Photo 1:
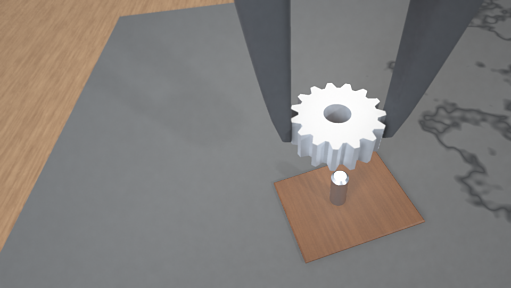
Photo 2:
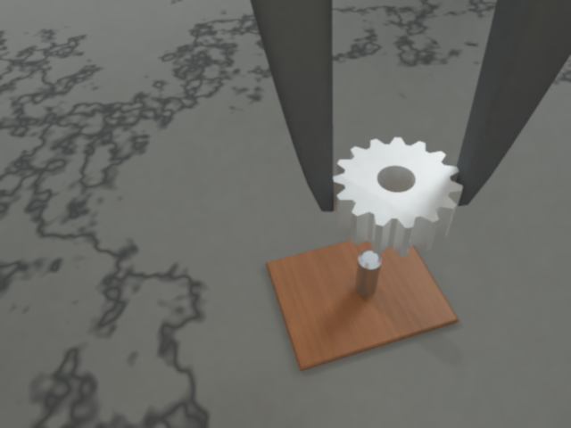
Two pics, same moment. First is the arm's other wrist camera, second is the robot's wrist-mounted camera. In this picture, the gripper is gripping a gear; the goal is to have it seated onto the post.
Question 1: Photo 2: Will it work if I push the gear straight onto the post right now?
No. Tilt the gear's tail end 2 degrees right, pivoting on its lower end. Move the gear 4.3 mm left. Then slide it straight on.
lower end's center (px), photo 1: (334, 135)
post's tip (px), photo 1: (340, 175)
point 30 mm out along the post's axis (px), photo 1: (344, 135)
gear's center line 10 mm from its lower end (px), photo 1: (336, 119)
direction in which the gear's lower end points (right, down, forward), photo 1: [0.09, 0.65, 0.76]
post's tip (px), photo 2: (370, 257)
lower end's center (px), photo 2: (392, 208)
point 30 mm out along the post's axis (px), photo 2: (378, 203)
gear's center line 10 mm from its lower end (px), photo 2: (395, 187)
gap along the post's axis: 29.0 mm
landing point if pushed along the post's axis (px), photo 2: (381, 259)
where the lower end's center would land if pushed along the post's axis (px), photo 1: (331, 174)

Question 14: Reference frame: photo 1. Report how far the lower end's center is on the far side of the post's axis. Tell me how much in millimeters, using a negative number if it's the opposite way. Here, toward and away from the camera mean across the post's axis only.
0.4

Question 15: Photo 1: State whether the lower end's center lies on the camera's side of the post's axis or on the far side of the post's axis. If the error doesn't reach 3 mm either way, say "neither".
neither
